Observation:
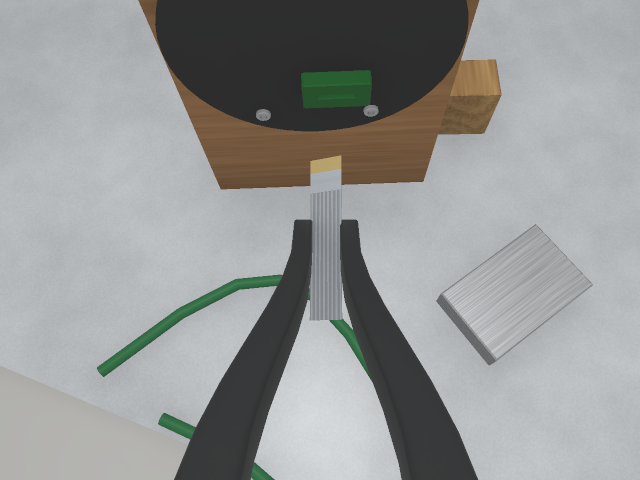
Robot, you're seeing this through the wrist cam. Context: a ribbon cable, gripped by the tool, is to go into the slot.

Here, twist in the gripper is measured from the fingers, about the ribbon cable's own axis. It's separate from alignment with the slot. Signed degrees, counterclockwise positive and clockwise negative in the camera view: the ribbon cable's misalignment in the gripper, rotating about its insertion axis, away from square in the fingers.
29°
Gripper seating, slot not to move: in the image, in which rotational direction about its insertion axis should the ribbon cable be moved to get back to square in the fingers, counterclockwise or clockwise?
Clockwise
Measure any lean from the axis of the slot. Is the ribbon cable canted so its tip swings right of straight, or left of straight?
Right
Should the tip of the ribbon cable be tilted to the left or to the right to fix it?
The tip should be tilted to the left.
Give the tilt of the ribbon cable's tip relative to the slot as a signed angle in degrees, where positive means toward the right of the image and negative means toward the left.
+2°
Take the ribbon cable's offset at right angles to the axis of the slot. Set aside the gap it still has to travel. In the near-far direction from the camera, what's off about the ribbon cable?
It's too near the camera.
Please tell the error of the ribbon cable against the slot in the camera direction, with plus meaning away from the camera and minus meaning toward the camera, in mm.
-3.3 mm
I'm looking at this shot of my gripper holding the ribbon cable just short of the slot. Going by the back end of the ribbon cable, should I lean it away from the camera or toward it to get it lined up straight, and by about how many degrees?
Toward the camera, 11°
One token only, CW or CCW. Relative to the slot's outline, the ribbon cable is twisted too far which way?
CCW
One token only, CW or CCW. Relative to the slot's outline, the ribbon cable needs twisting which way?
CW
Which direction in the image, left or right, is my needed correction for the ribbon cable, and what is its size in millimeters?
Right, 4.1 mm
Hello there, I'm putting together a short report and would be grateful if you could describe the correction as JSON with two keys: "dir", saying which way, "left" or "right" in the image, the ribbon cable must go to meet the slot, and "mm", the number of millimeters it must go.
{"dir": "right", "mm": 4.1}
